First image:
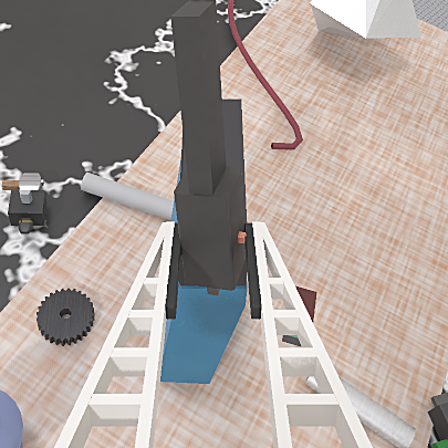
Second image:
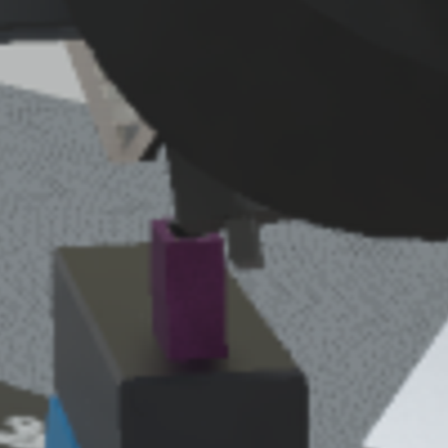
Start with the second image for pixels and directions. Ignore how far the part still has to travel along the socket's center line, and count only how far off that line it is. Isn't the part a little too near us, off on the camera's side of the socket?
Yes

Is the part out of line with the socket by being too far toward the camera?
Yes

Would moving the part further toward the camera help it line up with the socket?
No

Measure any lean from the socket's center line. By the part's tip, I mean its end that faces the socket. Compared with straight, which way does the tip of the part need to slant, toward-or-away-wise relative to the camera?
Away from the camera

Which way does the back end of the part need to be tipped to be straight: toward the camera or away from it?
The back end needs to be tipped toward the camera.

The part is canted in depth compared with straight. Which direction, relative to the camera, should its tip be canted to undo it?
Away from the camera

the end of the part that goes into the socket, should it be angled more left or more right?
left

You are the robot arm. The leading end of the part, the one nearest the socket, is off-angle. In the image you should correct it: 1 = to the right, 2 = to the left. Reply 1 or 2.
2

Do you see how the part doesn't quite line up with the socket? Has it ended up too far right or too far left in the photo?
It's ended up too far right.
